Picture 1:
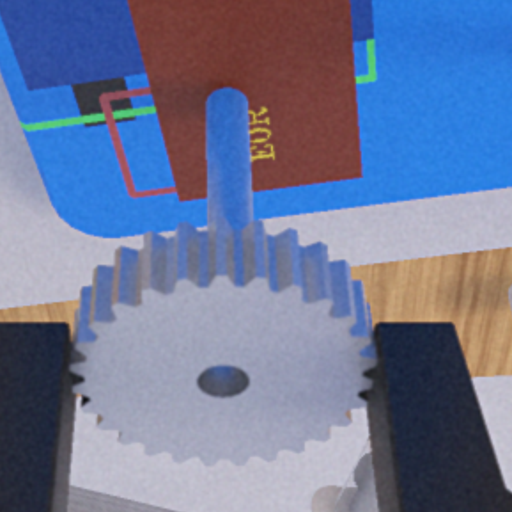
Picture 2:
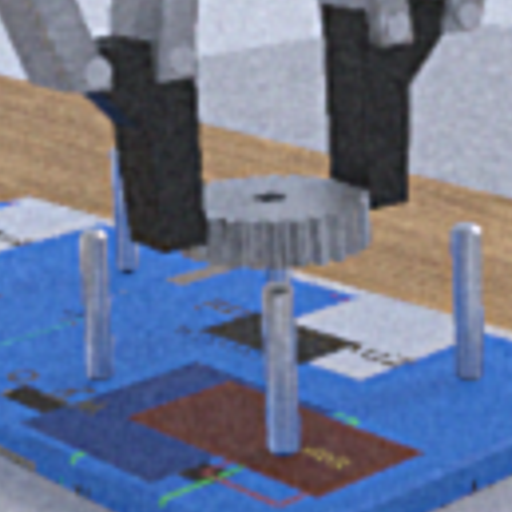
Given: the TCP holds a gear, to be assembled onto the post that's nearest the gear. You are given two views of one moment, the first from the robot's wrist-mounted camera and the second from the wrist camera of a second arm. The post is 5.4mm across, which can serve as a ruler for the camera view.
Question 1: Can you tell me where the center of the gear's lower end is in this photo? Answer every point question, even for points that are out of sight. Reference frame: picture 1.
(222, 325)

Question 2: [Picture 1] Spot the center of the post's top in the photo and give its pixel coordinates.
(232, 268)

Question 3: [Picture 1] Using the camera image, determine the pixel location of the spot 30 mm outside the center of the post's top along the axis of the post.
(238, 497)

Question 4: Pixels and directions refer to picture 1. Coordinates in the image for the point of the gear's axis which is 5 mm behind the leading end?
(222, 361)

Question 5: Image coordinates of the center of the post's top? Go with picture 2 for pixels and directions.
(277, 284)

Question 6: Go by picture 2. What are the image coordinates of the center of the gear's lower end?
(271, 242)

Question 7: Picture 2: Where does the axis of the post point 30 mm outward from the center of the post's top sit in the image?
(269, 110)

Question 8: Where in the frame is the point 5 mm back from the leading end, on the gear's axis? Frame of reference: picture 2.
(270, 213)

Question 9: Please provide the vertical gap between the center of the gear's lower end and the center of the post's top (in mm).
7.7

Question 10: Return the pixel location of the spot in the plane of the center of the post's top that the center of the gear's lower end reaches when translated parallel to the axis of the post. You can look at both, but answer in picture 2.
(273, 287)

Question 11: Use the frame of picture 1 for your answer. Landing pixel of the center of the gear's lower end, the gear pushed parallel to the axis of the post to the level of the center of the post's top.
(221, 273)

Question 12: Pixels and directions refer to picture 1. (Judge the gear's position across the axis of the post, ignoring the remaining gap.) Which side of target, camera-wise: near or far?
Far.

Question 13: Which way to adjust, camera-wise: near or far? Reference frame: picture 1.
Near.

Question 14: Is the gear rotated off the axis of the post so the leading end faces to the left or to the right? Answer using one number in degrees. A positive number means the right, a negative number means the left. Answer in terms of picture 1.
0
